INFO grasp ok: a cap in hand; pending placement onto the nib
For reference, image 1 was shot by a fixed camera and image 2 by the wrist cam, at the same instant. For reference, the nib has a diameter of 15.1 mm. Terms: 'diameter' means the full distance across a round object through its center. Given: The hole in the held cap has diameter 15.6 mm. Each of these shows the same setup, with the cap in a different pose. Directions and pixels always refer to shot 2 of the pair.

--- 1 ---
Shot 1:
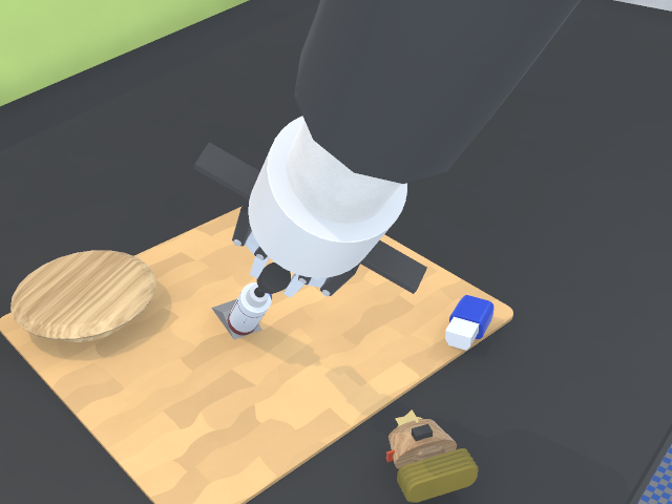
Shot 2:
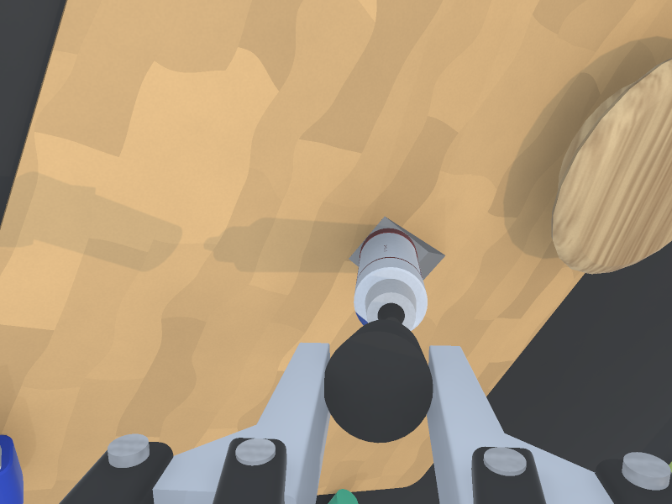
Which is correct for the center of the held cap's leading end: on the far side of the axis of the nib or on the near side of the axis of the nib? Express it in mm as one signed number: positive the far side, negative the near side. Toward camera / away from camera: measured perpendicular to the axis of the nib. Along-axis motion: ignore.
2.3
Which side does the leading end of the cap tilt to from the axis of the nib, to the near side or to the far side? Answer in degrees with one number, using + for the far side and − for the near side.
18
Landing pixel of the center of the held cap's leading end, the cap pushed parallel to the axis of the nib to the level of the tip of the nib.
x=383, y=333
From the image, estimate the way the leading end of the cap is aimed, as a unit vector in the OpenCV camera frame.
[0.11, 0.08, 0.99]

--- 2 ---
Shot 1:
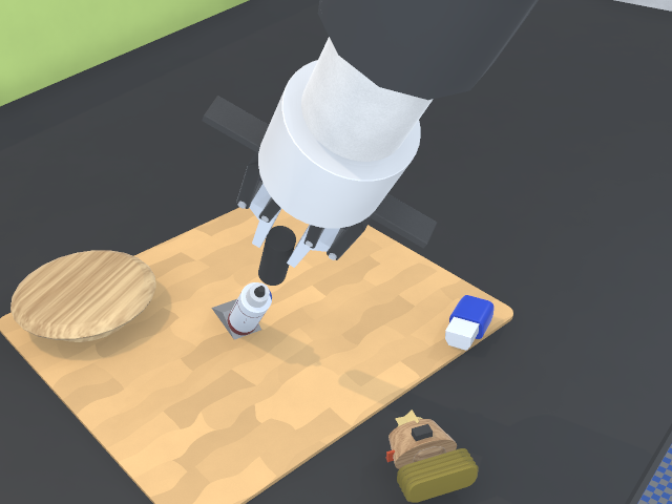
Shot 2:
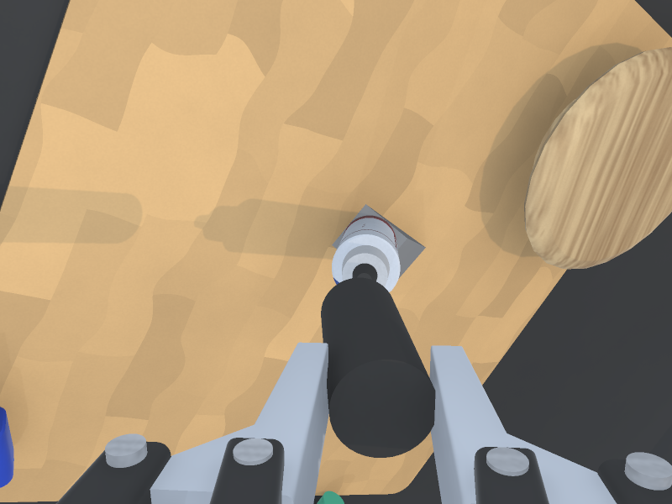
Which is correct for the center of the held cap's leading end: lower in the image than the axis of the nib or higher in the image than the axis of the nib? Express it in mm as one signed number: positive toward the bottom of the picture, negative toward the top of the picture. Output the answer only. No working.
1.8
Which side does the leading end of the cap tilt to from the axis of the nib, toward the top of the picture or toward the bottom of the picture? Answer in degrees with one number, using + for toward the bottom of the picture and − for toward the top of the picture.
-5
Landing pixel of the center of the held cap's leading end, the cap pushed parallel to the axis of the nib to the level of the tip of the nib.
x=361, y=286
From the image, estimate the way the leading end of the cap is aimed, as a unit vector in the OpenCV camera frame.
[-0.06, -0.25, 0.97]

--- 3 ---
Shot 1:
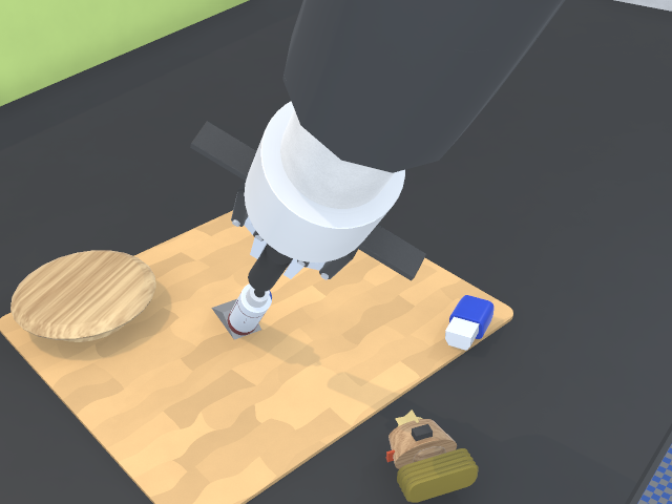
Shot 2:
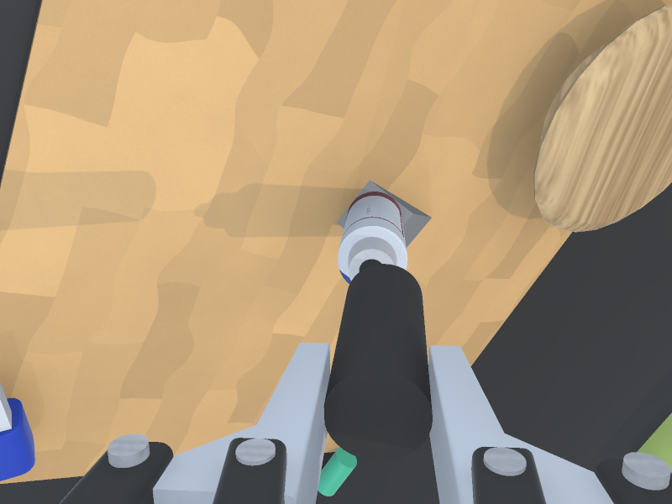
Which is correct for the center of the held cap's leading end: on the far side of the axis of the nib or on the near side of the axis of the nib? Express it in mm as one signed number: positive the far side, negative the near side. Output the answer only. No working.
-3.8
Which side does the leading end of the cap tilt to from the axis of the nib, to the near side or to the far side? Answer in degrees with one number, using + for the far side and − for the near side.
-5
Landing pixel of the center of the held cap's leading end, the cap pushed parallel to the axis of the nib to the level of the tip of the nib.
x=383, y=266
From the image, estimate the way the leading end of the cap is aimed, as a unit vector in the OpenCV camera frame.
[0.11, -0.36, 0.93]
